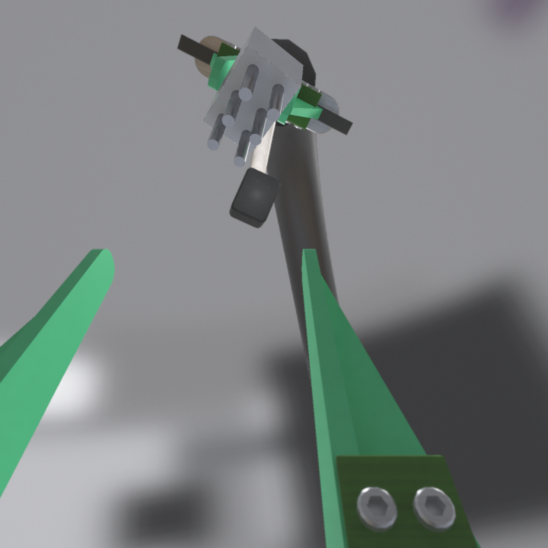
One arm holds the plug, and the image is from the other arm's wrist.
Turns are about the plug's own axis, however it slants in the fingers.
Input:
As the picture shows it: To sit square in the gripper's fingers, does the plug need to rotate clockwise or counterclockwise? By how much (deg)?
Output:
Counterclockwise, 13 deg
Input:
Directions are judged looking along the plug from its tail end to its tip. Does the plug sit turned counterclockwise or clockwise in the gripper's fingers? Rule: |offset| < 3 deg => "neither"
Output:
Counterclockwise
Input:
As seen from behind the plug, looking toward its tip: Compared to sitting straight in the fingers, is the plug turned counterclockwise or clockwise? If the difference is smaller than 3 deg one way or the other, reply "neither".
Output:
Counterclockwise
